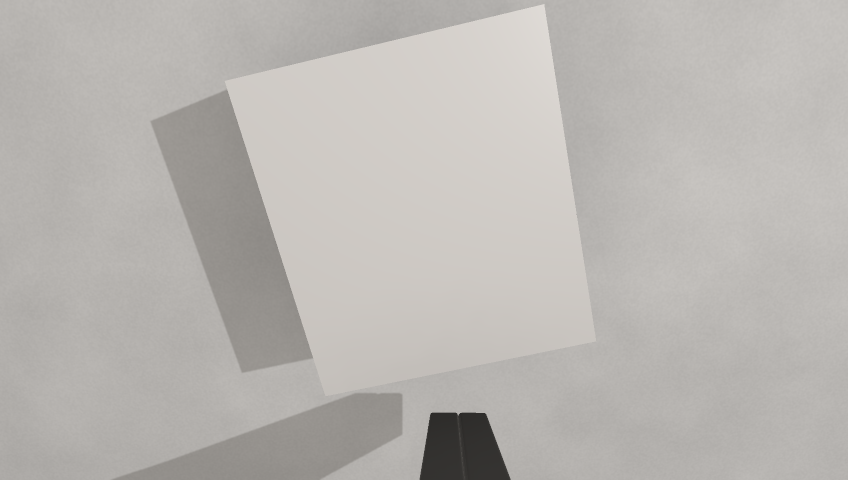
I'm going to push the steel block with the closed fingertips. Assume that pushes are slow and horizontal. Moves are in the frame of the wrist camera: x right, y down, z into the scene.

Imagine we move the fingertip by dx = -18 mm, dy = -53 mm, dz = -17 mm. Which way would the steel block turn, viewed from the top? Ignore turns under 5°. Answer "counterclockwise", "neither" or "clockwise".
clockwise

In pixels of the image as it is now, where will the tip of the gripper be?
(378, 219)

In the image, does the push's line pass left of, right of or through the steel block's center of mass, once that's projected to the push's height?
Left of it

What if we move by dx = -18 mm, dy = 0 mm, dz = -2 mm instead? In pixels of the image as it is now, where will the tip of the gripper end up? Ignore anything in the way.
(384, 435)
